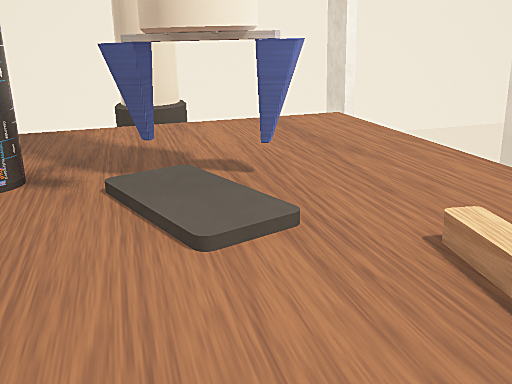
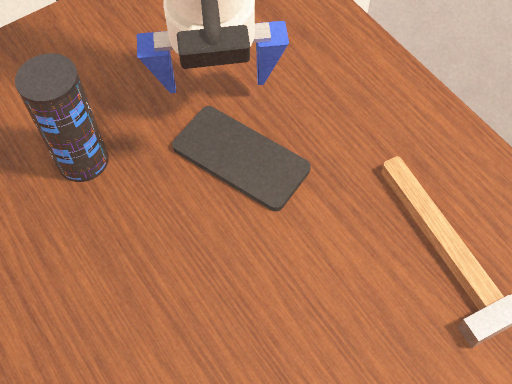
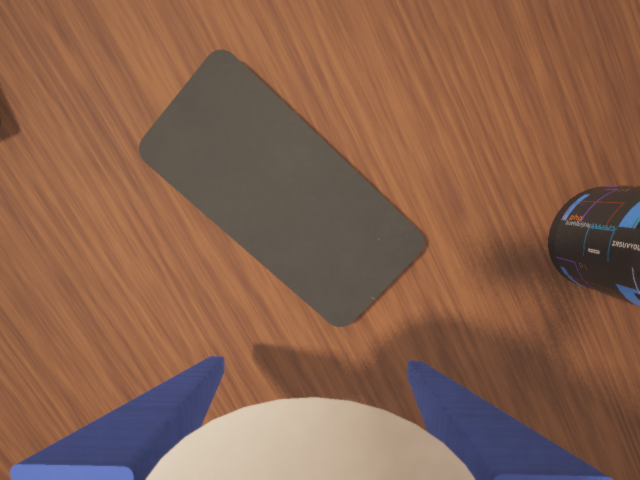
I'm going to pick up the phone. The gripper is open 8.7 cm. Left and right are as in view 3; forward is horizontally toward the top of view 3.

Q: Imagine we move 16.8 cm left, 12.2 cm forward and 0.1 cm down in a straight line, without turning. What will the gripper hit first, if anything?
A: Nothing
